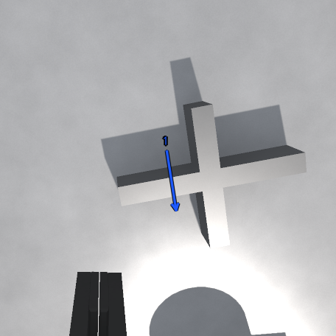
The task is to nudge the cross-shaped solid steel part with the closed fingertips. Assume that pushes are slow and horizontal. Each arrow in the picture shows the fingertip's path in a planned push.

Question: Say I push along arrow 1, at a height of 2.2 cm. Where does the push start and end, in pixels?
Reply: From (166, 151) to (176, 210)

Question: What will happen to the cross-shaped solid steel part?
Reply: It slides, and turns counterclockwise by about 35° (seen from above).
